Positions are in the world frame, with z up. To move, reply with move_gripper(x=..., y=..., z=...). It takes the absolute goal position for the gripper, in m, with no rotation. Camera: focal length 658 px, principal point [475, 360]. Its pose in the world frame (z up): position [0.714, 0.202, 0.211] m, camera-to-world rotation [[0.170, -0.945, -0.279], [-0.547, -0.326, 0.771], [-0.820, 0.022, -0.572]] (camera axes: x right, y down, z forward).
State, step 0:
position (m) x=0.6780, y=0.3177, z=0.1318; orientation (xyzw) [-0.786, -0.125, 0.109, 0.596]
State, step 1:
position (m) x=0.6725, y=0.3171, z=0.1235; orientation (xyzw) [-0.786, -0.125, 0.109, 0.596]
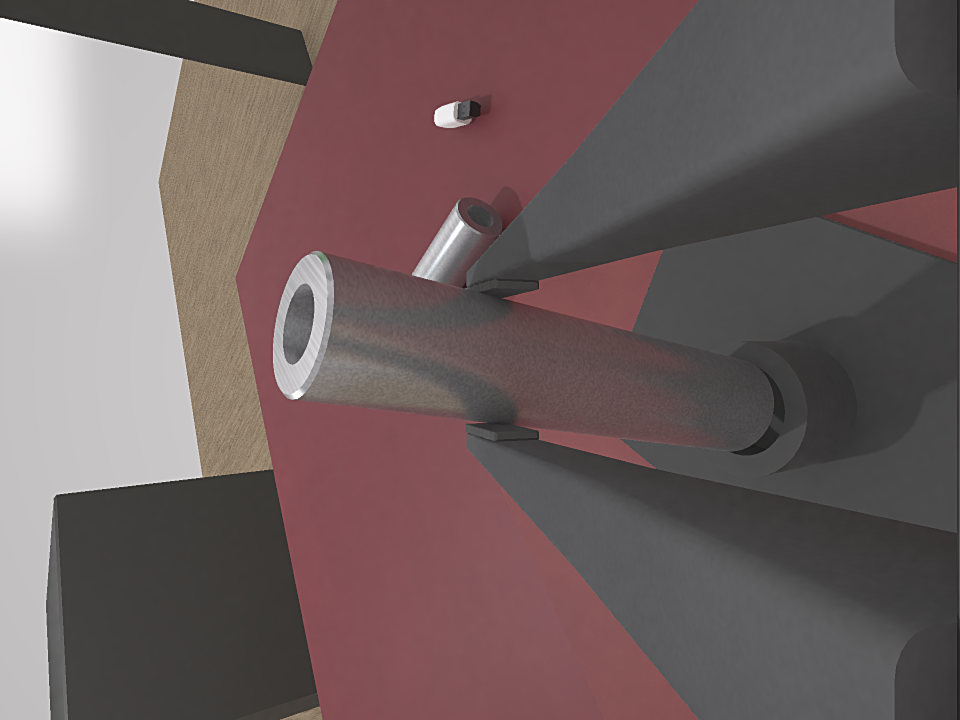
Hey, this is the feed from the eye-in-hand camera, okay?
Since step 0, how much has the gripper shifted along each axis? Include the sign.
x=-0.0055, y=-0.0006, z=-0.0083
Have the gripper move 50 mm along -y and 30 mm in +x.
move_gripper(x=0.7025, y=0.2671, z=0.1235)
